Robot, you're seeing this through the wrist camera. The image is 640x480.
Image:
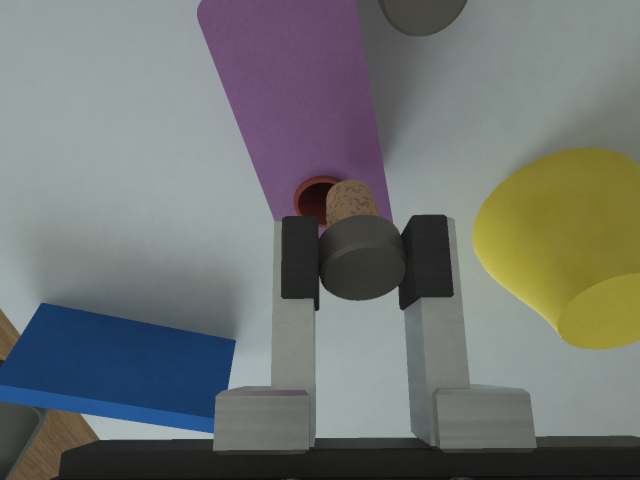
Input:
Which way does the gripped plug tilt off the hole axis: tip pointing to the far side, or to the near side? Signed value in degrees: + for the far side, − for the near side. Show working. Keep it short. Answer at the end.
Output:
If it were straight, the gripped plug would be seen about 35° from end-on
It's seen about 41° from end-on
Its rear end leans 41 - 35 = 6° to the far side, so its tip points to the near side
So: -6

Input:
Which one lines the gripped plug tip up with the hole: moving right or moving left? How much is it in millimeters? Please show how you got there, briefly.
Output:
Tip at (348, 197), hole at (323, 204)
Gap along the axis ≈ 6.0 mm
Pushed straight in, it lands at (347, 186)
Its miss has a component of 25.0 px right
Scale that way ≈ 3.23 px/mm
Offset = 25.0 / 3.23 = 7.7 mm
So: left, 7.7 mm

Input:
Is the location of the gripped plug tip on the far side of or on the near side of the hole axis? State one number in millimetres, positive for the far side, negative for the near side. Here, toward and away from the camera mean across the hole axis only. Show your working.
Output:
Tip at (348, 197), hole at (323, 204)
Gap along the axis ≈ 6.0 mm
Pushed straight in, it lands at (347, 186)
Its miss has a component of 16.8 px to the near side
Scale that way ≈ 2.68 px/mm
Offset = 16.8 / 2.68 = 6.3 mm
So: -6.3

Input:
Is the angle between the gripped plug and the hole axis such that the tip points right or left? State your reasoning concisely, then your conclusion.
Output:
Tip at (348, 197)
30 mm back along its center line: (364, 275)
If it were straight, that would be at (355, 267)
The difference has a component of 9.7 px right
At about 4.06 px/mm, that's 9.7 / 4.06 = 2.4 mm
Its rear end leans asin(2.4 / 30) = 5° that way, so its tip points left
So: left
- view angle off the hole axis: 35 degrees
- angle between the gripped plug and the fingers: 29 degrees
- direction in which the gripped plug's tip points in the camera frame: [-0.09, -0.71, 0.70]
